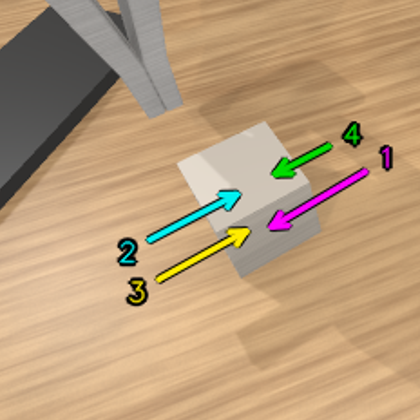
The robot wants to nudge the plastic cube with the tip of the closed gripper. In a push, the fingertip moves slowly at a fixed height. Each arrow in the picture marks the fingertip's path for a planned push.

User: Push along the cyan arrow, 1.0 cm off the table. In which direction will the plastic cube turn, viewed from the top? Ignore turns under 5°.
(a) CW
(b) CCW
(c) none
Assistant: a
